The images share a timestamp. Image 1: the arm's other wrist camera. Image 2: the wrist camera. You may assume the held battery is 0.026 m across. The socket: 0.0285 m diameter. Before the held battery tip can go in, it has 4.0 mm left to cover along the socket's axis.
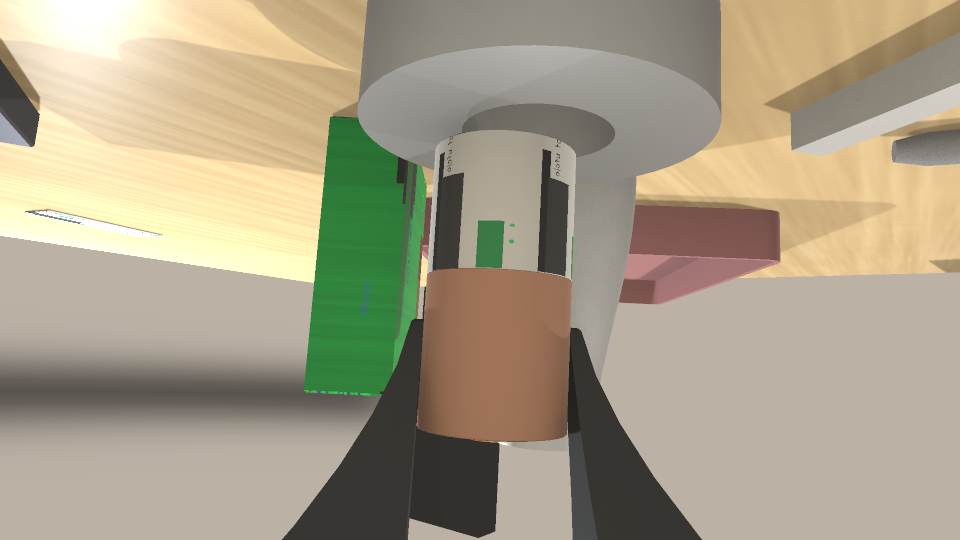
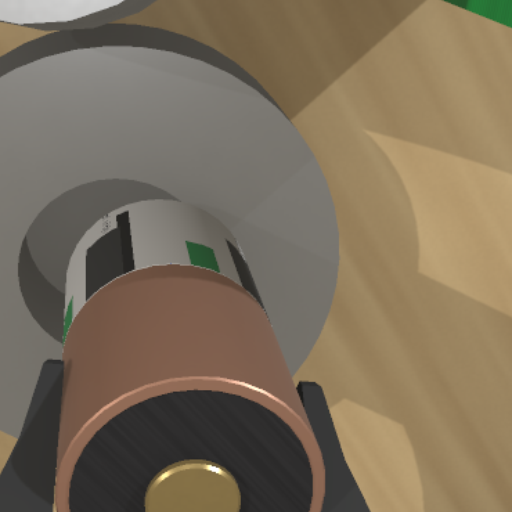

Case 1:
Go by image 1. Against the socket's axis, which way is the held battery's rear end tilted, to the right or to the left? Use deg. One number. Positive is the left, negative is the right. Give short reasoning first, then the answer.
Leading end at [505, 154]
50 mm back along its center line: [491, 430]
If it were straight, that would be at [491, 430]
The difference has a component of 0.0 px to the right
At about 5.75 px/mm, that's 0.0 / 5.75 = 0.0 mm
Its rear end leans asin(0.0 / 50) = 0° that way
Answer: 0

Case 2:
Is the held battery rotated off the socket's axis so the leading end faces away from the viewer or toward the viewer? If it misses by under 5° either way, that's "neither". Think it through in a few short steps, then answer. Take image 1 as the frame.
Leading end at [505, 154]
50 mm back along its center line: [491, 430]
If it were straight, that would be at [491, 430]
The difference has a component of 0.0 px toward the viewer
At about 0.8 px/mm, that's 0.0 / 0.8 = 0.0 mm
Its rear end leans asin(0.0 / 50) = 0° that way
Answer: neither

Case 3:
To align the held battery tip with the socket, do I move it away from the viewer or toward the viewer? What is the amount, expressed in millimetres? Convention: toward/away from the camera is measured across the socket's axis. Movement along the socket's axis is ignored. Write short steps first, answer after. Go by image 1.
Image 1: leading end at [505, 154], socket at [537, 135]
Image 2: leading end at [157, 284], socket at [116, 271]
Let g be the gap along the axis, d the offset away from image 1's camera, and s the offset to the right in image 1
s ≈ -5.8 mm
In image 1 it looks 3.5 mm out along the axis: 0.93 g + 0.36 d + 0.01 s = 3.5
In image 2 it looks 2.2 mm out along the axis: 0.39 g - 0.92 d - 0.04 s = 2.2
Solving: g = 4.0 mm, d = -0.4 mm
Answer: away, 0.4 mm
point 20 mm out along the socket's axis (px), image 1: [532, 240]
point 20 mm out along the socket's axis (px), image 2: [120, 333]
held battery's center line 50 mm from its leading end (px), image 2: [192, 497]
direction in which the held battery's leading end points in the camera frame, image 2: [-0.08, -0.40, 0.91]
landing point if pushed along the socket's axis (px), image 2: [155, 273]
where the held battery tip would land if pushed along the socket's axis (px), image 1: [506, 133]

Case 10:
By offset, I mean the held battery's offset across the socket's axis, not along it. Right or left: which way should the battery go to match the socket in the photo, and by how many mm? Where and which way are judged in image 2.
Left, 5.7 mm

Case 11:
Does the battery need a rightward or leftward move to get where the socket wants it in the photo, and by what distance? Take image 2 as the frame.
Leftward, 5.7 mm

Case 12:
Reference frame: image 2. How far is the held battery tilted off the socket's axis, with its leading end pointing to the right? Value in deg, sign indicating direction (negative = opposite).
0
